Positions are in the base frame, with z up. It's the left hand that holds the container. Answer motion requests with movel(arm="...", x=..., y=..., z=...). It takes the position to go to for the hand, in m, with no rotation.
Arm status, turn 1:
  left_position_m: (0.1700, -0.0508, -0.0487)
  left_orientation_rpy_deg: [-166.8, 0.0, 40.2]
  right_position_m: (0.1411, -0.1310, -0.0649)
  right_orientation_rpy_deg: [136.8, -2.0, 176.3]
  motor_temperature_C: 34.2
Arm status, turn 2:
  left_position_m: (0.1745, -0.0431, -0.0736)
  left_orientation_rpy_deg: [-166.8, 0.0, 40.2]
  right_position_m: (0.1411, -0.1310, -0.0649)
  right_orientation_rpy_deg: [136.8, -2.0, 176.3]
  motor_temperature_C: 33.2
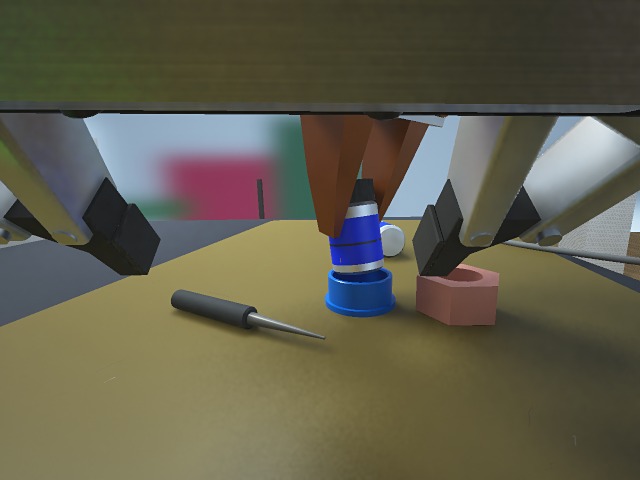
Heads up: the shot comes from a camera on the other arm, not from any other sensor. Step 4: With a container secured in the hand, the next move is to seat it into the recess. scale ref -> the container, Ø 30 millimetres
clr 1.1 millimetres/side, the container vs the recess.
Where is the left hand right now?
(0.1745, -0.0431, -0.0736)
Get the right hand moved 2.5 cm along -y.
movel(arm="right", x=0.1411, y=-0.1560, z=-0.0649)
